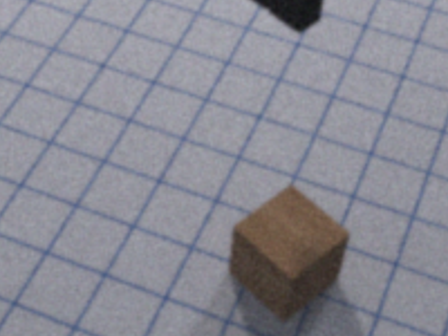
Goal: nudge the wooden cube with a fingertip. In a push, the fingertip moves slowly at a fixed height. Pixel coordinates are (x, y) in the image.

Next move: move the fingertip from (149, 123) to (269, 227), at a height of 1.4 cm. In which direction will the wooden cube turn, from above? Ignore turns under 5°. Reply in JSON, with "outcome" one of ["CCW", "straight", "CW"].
{"outcome": "straight"}
